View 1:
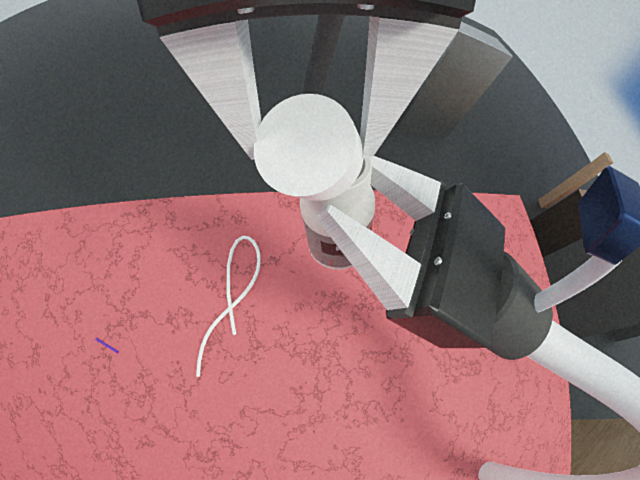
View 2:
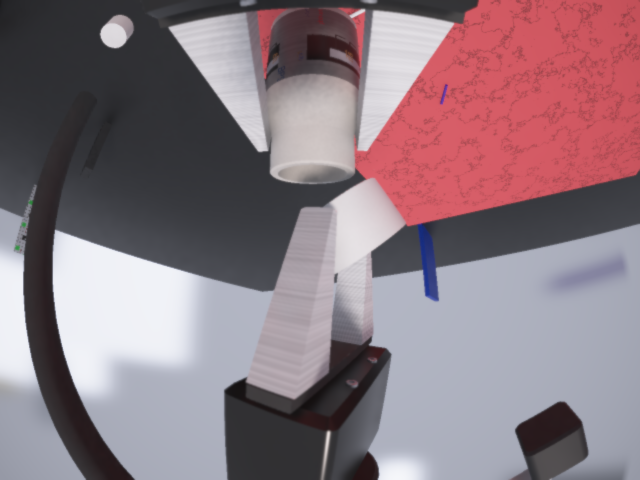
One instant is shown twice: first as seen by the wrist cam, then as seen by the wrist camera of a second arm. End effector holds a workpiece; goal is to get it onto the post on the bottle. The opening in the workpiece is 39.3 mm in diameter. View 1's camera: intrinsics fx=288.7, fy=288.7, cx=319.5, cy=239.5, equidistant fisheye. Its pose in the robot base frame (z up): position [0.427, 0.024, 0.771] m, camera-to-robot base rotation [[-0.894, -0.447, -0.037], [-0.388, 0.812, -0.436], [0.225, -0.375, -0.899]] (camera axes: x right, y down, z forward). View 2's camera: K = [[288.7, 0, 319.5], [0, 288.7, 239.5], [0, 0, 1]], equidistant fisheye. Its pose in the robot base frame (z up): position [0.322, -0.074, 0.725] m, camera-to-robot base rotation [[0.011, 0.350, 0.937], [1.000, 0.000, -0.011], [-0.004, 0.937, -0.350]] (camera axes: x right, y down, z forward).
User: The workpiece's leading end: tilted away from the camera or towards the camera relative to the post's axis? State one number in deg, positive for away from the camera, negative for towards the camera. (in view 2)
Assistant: +1
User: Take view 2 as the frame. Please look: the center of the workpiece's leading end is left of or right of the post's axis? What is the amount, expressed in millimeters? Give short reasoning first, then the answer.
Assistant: Leading end at (336, 205), post at (312, 174)
Gap along the axis ≈ 13.6 mm
Pushed straight on, it lands at (335, 177)
Its miss has a component of 23.3 px right
Scale that way ≈ 2.17 px/mm
Offset = 23.3 / 2.17 = 10.7 mm
Answer: 10.7 mm right
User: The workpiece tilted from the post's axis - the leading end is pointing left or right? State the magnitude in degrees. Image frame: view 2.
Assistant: 35° left
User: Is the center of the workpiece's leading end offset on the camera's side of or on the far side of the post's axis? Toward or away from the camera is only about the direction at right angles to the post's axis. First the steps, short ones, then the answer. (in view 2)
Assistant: View 2: leading end at (336, 205), post at (312, 174)
View 1: leading end at (318, 156), post at (336, 163)
Let g be the gap along the axis, d the offset away from view 2's camera, and s the offset to the right in view 2
s ≈ 10.8 mm
In view 2 it looks 14.2 mm out along the axis: 0.97 g + 0.26 d - 0.01 s = 14.2
In view 1 it looks -8.4 mm across the axis (right is positive): -0.93 d - 0.38 s = -8.4
Solving: g = 13.5 mm, d = 4.6 mm
Answer: Far side
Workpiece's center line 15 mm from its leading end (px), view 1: (309, 148)
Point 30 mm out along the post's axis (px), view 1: (334, 118)
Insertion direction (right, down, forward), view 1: [0.07, 0.50, 0.86]
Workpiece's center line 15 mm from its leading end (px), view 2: (354, 232)
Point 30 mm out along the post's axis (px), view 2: (312, 240)
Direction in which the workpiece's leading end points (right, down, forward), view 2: [-0.57, -0.82, 0.05]
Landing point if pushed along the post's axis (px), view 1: (320, 174)
